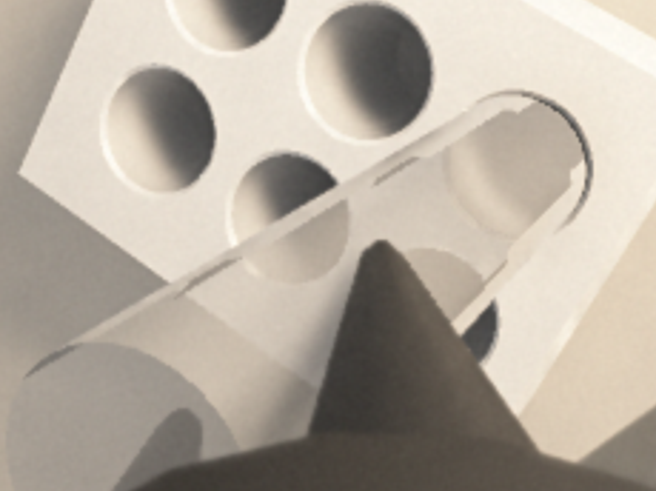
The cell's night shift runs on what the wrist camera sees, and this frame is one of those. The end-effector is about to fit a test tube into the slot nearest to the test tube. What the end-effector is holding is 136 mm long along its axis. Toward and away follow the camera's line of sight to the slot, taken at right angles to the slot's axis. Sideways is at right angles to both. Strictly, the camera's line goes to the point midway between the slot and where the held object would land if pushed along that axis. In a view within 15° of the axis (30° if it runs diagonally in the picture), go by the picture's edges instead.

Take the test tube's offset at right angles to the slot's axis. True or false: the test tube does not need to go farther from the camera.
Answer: False
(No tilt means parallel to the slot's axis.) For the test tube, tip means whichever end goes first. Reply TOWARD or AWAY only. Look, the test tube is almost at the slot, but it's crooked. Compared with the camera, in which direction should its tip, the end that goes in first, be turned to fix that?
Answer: AWAY
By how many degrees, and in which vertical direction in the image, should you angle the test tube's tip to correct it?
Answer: 4.2° down
